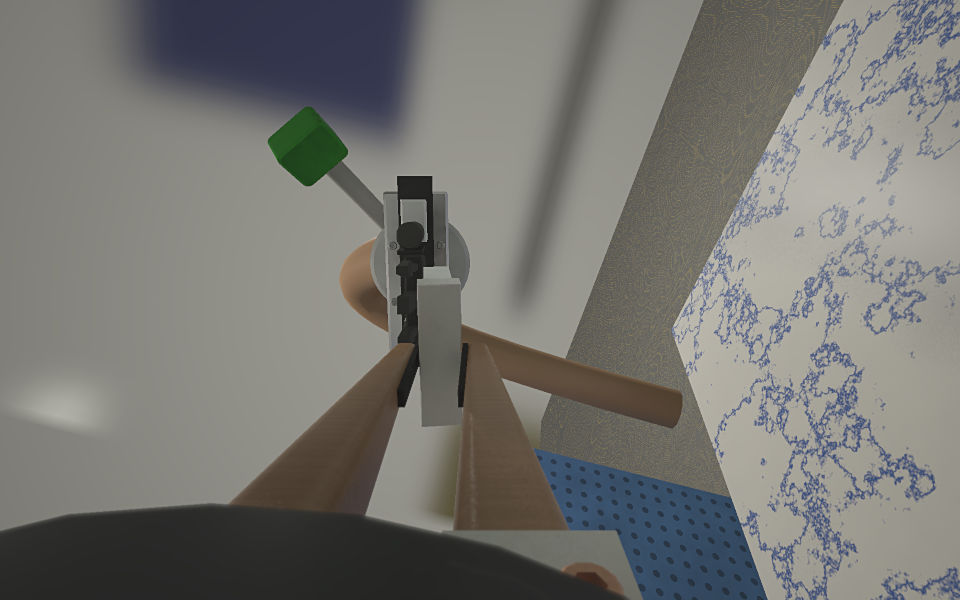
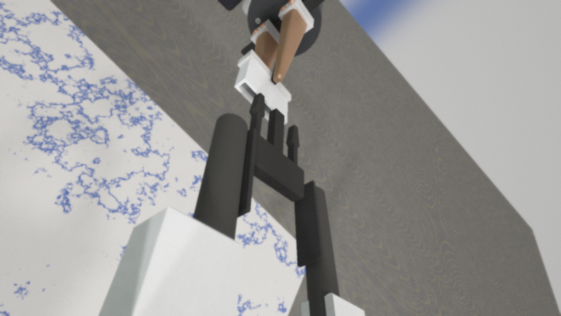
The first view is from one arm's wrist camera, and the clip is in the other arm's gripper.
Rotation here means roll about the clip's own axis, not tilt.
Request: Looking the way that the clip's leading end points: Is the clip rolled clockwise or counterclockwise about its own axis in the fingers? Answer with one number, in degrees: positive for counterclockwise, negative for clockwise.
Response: 0
